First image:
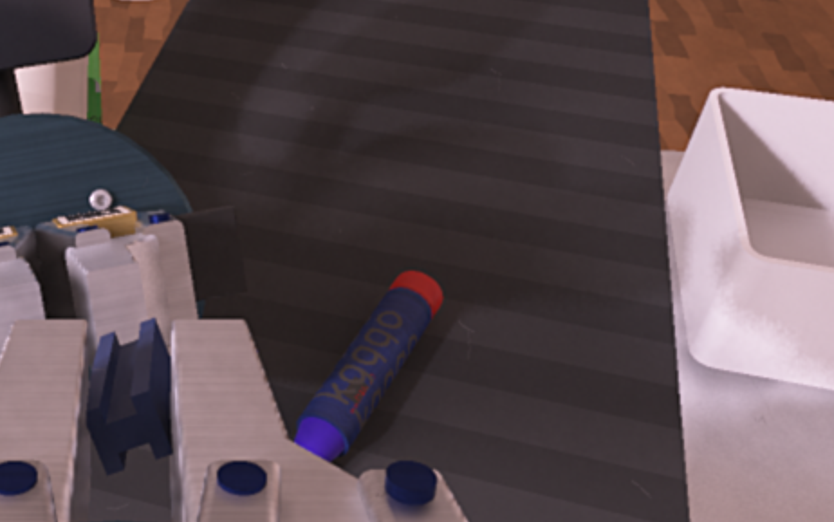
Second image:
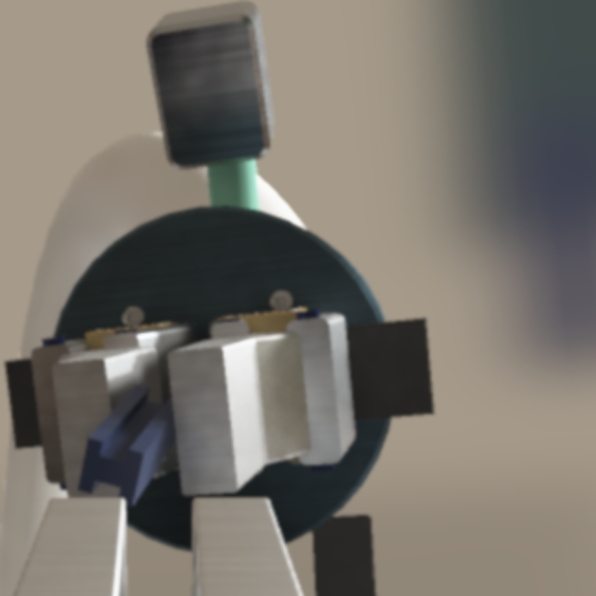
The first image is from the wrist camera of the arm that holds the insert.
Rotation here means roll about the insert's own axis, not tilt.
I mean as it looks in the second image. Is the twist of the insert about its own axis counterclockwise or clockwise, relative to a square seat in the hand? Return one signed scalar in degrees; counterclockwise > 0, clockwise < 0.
-21
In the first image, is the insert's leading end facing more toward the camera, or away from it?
away
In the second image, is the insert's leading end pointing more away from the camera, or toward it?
toward
